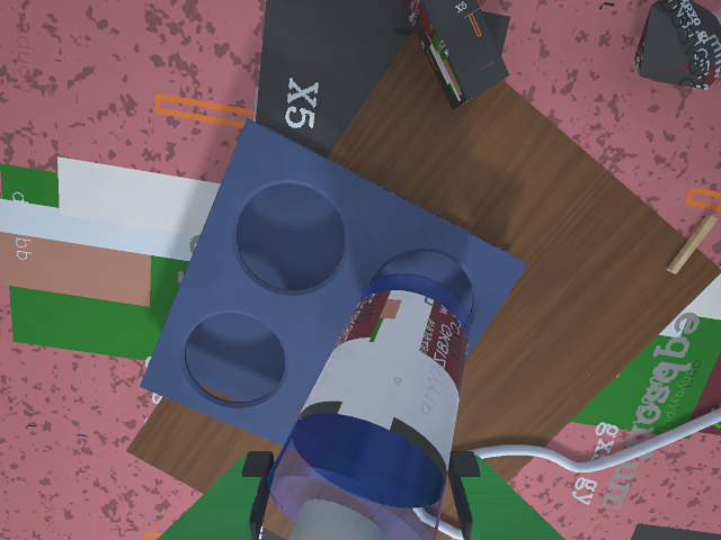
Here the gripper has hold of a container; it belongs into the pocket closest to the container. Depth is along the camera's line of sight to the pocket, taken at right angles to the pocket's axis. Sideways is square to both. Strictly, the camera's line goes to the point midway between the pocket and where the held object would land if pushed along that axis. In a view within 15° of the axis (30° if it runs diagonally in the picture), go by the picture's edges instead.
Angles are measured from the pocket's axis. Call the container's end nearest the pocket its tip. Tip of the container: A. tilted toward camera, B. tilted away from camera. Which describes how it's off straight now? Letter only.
A
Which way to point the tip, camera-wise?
Away from the camera.
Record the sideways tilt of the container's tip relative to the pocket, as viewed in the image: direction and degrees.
Right, 26°
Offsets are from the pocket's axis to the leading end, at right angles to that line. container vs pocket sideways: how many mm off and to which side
6 mm, left
